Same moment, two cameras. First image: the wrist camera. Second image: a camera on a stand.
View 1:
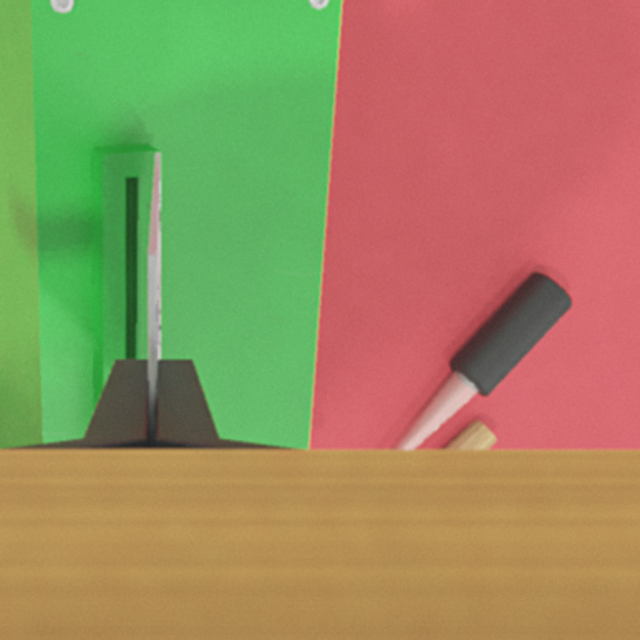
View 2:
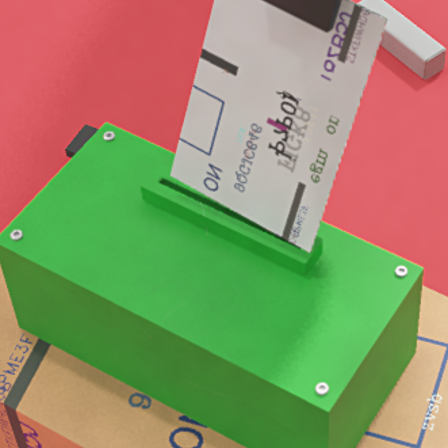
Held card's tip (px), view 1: (158, 298)
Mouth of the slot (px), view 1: (132, 318)
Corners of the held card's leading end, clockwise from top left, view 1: (155, 160), (160, 160), (160, 426), (156, 426)
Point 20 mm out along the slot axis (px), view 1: (170, 357)
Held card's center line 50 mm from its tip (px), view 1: (156, 386)
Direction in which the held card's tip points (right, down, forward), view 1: [0.00, -0.28, 0.96]
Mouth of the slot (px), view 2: (230, 211)
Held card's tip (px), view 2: (239, 213)
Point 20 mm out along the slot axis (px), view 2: (226, 172)
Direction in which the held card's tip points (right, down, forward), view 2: [-0.28, 0.81, 0.52]
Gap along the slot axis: 6.1 mm
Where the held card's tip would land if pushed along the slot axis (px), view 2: (240, 225)
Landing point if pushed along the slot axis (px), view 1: (147, 288)
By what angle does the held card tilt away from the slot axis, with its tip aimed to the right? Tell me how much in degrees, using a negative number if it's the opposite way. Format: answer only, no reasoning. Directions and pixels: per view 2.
-16.7
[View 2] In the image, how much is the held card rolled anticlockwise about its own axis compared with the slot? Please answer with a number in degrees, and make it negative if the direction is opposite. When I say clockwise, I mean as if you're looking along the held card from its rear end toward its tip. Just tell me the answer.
0.0
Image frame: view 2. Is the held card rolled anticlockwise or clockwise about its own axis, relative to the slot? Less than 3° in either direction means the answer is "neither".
neither
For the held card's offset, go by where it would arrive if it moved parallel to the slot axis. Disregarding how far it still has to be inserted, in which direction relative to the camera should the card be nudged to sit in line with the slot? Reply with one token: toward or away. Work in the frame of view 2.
away
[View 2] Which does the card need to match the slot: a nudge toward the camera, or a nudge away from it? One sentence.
It needs a nudge away from the camera.
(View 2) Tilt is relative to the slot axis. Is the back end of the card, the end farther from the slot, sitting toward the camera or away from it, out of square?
Away from it
